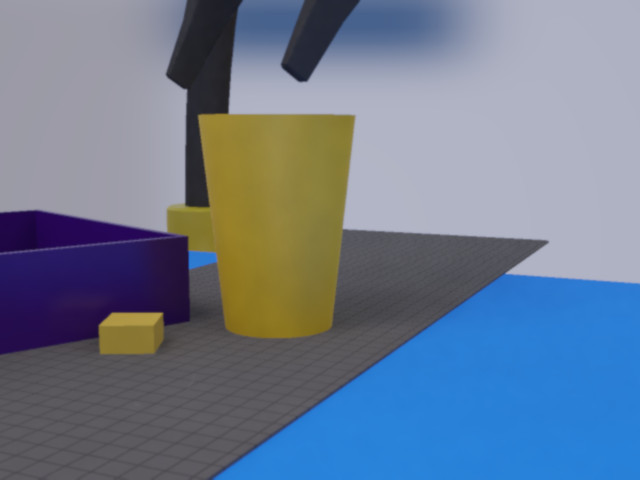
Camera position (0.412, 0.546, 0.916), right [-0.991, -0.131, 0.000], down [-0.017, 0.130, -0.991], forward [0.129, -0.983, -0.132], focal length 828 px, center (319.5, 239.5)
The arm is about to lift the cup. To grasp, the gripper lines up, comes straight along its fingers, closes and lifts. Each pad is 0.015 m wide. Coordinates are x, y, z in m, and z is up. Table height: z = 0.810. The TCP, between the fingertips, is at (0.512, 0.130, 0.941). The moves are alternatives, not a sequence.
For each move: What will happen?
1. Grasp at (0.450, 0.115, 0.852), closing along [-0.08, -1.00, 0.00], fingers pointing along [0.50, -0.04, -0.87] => The fingers miss it, and close on air.
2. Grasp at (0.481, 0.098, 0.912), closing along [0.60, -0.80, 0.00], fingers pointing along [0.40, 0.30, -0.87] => It's held firmly, and lifts cleanly.
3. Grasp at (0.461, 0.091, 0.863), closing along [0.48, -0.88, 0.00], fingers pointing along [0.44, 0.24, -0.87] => It slips out as the fingers close.
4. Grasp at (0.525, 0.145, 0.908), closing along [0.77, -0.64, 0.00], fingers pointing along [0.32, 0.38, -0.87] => It slips out of the fingers as they lift.
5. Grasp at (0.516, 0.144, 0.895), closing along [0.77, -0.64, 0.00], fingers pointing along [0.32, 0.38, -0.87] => It's held firmly, and lifts cleanly.
